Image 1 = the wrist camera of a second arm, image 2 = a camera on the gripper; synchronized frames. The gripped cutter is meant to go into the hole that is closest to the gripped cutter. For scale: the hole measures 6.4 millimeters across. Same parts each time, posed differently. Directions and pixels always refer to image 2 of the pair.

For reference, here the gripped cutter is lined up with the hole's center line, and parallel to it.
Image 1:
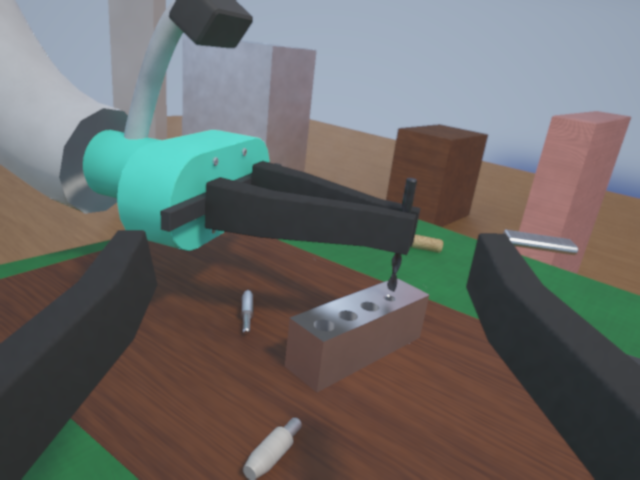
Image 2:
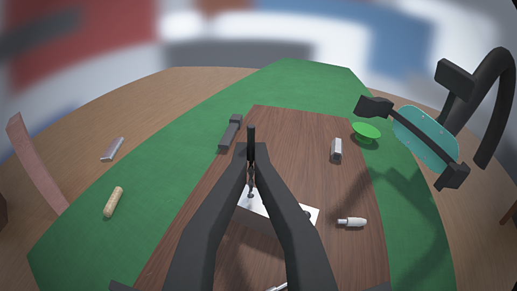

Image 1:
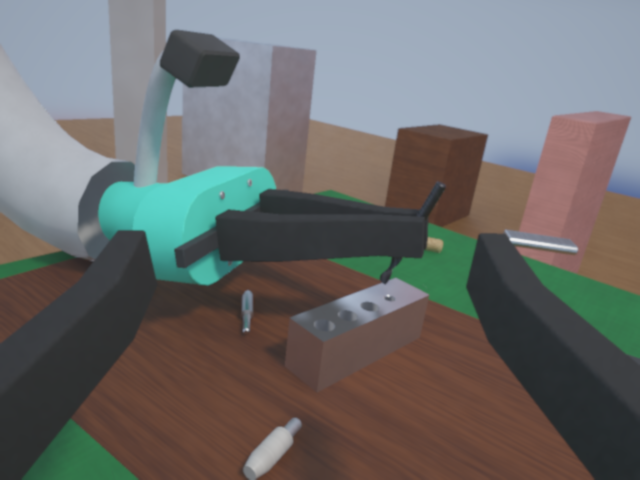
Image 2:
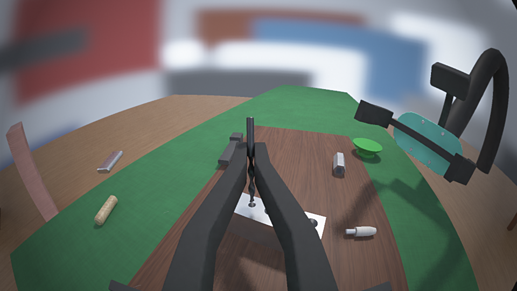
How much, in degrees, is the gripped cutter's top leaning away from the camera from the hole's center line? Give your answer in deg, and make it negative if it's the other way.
+19
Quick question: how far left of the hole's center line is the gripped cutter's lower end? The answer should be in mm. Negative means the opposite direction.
0.0
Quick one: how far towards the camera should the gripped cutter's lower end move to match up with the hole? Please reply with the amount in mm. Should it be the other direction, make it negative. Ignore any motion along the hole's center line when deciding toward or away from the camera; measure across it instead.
-5.8

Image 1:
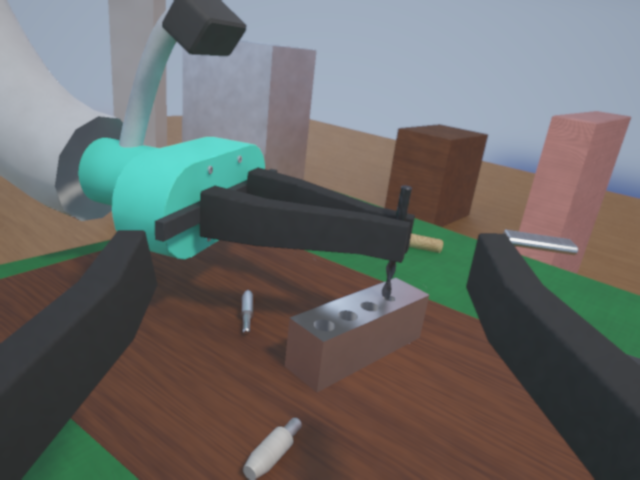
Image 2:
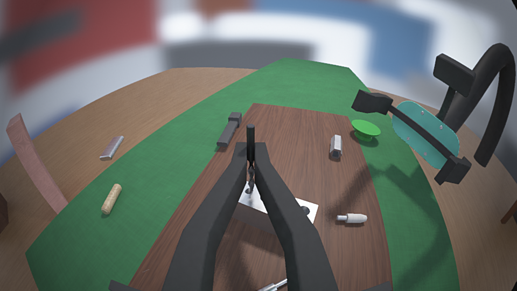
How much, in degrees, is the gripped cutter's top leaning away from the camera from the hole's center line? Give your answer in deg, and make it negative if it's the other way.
0
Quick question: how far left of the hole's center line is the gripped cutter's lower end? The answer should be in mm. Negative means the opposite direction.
-2.5
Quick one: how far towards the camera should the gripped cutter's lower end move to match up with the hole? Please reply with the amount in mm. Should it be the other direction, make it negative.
-2.2
